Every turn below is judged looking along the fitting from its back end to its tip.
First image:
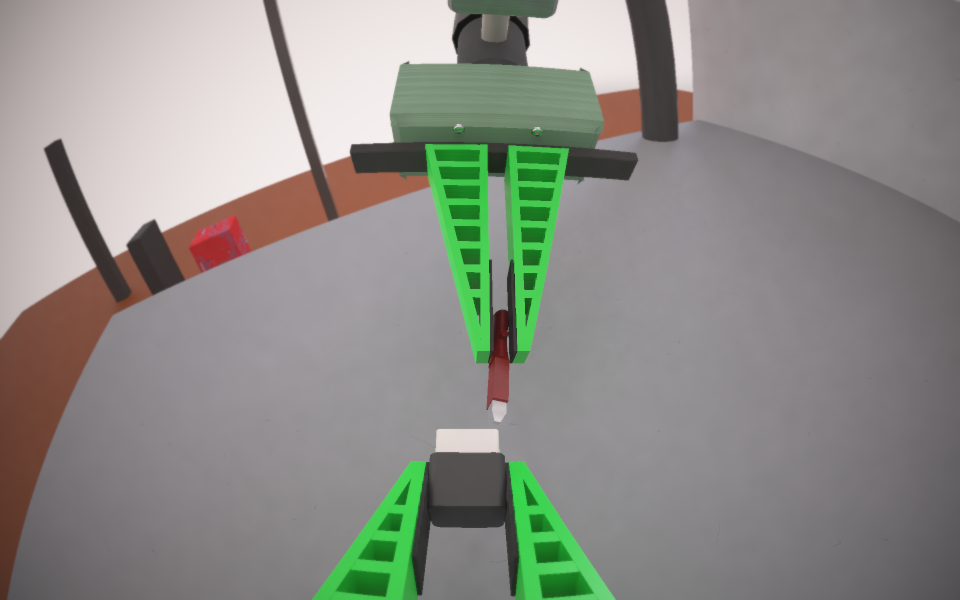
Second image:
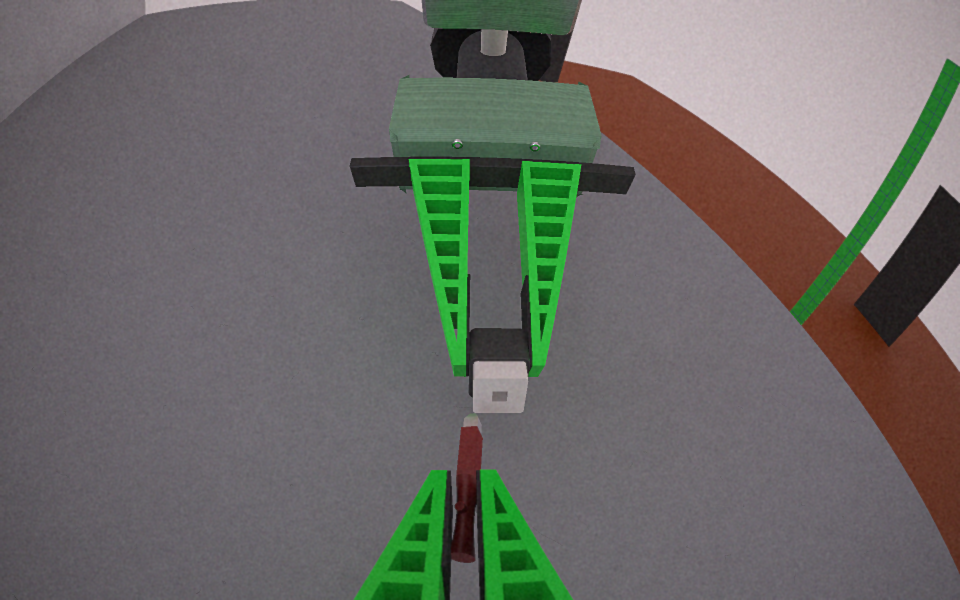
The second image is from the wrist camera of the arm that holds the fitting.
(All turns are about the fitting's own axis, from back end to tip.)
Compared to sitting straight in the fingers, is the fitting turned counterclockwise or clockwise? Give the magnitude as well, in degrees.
counterclockwise, 15 degrees
